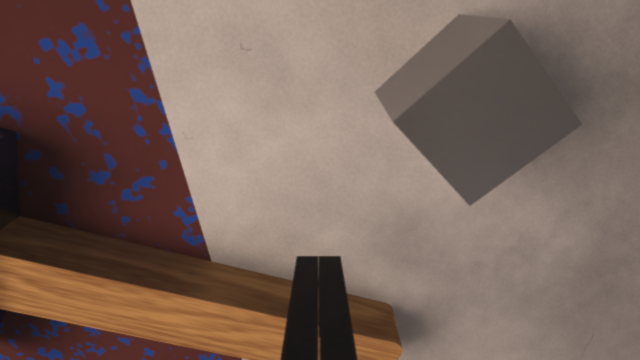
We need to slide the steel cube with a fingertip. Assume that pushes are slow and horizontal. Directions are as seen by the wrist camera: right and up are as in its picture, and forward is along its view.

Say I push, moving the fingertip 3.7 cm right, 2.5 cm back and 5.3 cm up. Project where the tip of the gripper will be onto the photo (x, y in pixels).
(462, 84)

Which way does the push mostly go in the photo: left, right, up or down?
up

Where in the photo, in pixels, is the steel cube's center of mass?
(464, 105)

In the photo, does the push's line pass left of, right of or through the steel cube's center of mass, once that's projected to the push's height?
Left of it

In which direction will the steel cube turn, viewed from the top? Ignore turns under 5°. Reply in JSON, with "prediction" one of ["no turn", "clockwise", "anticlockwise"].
{"prediction": "clockwise"}
